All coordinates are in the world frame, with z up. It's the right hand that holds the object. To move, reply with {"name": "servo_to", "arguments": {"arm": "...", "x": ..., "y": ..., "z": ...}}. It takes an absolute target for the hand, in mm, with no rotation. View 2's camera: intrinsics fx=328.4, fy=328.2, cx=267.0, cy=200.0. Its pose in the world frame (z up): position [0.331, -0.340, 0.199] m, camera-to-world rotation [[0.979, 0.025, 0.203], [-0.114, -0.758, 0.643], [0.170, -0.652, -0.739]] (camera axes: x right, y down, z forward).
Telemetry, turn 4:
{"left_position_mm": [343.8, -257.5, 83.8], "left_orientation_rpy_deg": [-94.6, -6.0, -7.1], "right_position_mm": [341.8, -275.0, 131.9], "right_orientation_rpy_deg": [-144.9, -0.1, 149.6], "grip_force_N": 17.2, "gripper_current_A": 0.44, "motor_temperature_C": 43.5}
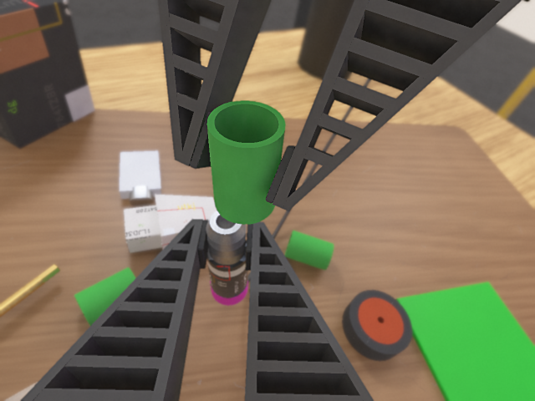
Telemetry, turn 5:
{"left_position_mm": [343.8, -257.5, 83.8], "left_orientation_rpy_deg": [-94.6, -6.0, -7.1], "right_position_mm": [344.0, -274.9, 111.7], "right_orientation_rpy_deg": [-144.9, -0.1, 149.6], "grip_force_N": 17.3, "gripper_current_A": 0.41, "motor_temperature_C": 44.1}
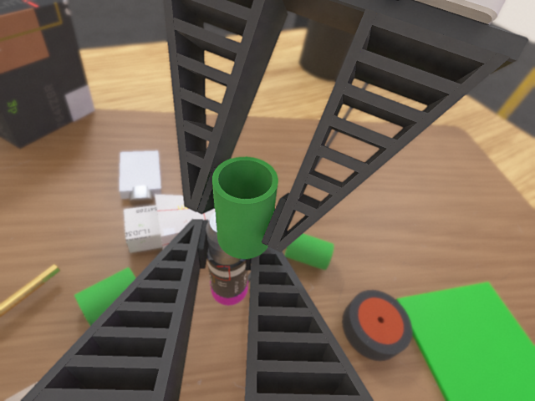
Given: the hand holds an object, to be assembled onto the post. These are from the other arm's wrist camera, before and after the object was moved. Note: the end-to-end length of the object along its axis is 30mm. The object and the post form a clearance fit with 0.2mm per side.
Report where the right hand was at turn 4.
[341.8, -275.0, 131.9]
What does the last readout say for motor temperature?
44.1 C
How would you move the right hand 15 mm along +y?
{"name": "servo_to", "arguments": {"arm": "right", "x": 344.0, "y": -259.9, "z": 111.7}}
